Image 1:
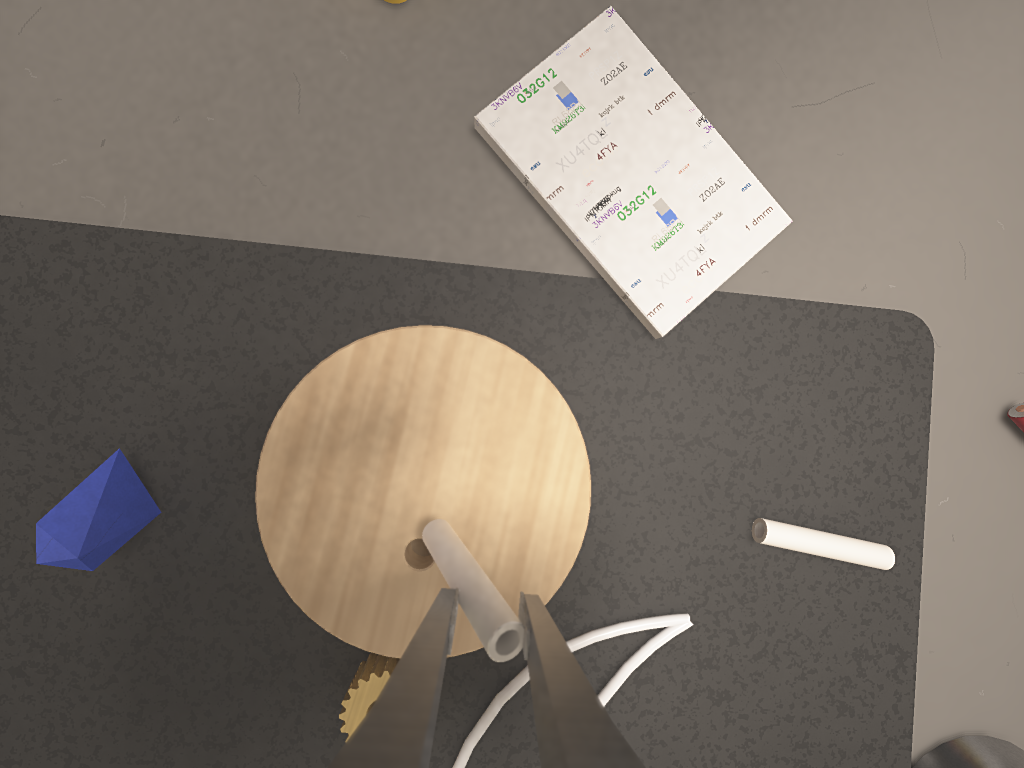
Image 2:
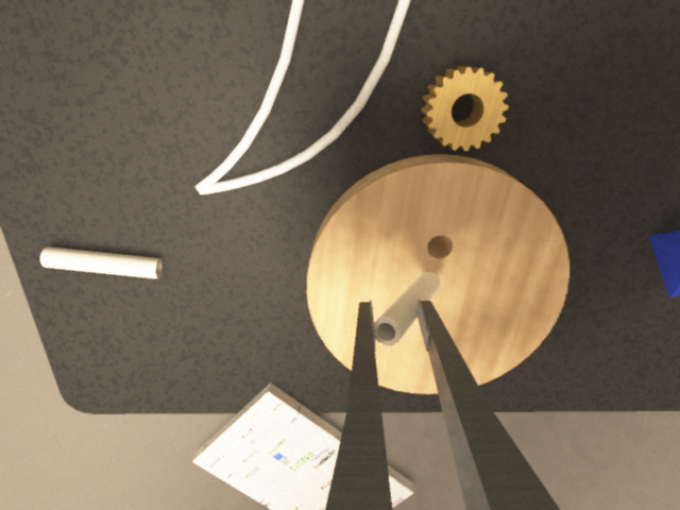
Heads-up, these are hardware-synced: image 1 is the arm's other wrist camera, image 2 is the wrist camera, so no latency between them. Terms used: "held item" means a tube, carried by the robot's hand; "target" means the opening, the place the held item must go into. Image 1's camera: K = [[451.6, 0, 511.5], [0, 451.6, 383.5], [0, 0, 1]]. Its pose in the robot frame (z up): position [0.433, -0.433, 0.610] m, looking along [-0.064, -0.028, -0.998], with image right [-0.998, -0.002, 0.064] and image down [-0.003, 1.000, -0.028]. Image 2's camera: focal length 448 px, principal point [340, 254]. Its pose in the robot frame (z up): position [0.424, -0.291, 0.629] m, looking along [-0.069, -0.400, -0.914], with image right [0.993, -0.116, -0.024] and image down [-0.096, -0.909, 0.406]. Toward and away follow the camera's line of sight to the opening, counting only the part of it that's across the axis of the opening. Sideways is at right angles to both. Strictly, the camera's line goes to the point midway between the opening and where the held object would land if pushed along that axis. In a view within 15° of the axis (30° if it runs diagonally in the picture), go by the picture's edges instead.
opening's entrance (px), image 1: [419, 554]
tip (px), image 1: [436, 533]
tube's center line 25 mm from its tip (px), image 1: [461, 571]
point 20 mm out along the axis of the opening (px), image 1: [411, 575]
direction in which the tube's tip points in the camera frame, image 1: [-0.44, -0.16, 0.88]
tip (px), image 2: [429, 282]
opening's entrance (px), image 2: [440, 247]
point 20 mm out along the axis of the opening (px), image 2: [448, 266]
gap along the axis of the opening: 11.8 mm
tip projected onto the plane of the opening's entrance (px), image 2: [425, 271]
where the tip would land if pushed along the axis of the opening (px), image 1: [439, 523]
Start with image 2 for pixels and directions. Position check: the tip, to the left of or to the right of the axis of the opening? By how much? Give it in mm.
10.2 mm left
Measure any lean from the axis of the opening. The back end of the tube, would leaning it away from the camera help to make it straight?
Yes
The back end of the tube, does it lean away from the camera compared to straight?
No
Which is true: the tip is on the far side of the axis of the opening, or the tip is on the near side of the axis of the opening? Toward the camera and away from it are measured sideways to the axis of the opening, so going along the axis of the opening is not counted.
far side
